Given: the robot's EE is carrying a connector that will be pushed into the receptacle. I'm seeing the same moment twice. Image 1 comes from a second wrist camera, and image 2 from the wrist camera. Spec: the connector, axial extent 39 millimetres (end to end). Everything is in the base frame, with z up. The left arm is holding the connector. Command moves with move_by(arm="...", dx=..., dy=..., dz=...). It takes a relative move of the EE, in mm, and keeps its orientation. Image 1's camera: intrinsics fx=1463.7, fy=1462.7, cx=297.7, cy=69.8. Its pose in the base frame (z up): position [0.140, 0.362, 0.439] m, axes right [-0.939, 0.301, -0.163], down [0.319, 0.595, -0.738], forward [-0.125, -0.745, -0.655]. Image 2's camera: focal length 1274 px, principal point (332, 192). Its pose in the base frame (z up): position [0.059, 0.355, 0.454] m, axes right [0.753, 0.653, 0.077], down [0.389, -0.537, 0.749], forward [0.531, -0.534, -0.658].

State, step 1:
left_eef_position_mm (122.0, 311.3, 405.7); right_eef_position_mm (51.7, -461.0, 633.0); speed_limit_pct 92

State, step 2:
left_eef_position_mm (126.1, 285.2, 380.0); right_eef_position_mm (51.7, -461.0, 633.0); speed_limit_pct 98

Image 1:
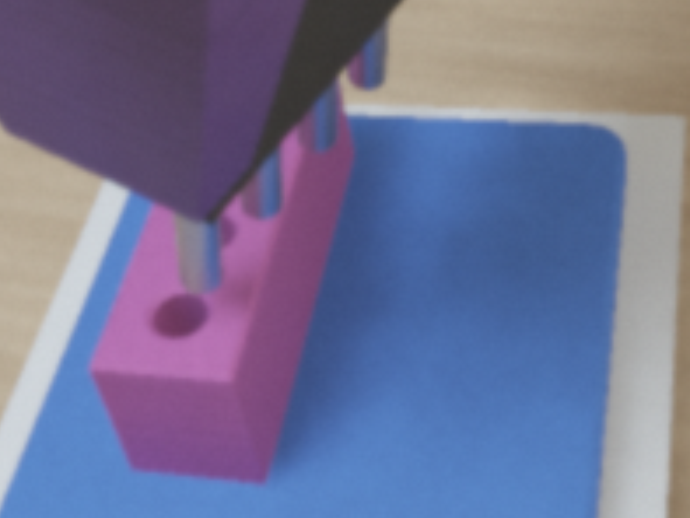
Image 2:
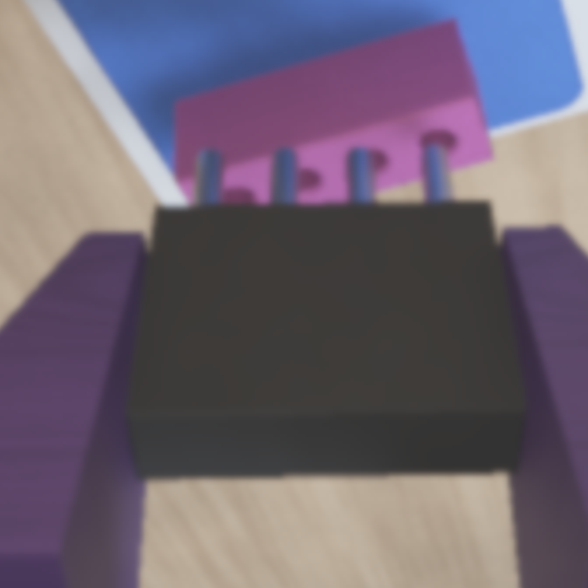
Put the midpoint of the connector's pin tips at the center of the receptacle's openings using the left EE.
move_by(arm="left", dx=5.2, dy=-3.4, dz=-3.1)
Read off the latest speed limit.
98%
